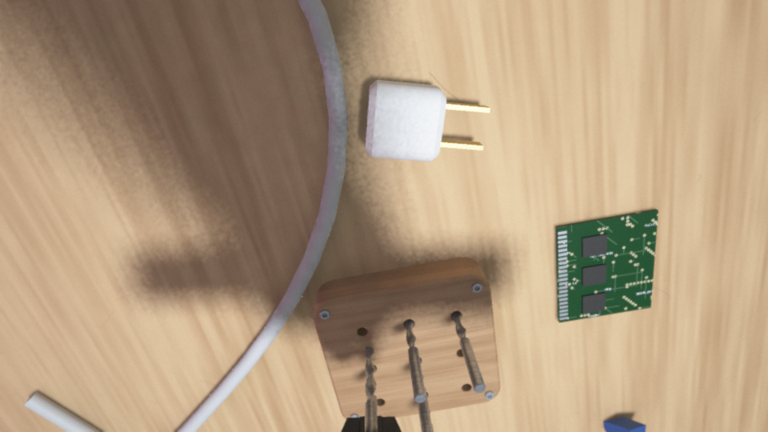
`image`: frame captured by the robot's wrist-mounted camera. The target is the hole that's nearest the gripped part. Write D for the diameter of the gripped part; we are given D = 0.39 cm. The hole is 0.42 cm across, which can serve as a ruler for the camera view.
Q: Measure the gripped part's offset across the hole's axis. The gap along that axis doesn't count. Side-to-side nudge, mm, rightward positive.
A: -3 mm
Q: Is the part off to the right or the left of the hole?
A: It's off to the right.
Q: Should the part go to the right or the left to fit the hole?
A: It should go to the left.
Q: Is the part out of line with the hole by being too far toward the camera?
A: No
